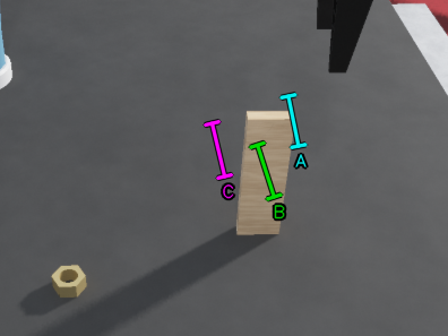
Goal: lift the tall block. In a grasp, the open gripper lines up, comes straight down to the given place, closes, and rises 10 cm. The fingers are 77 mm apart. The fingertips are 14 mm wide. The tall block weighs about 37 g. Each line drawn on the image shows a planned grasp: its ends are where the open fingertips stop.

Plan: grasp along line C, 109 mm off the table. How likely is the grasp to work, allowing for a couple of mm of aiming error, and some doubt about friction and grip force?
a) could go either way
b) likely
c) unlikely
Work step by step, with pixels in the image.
Open fingertips: (212, 123) and (224, 176)
Way in: clear.
Between the pads: nothing. They close 19 mm to the side of it.
Answer: c
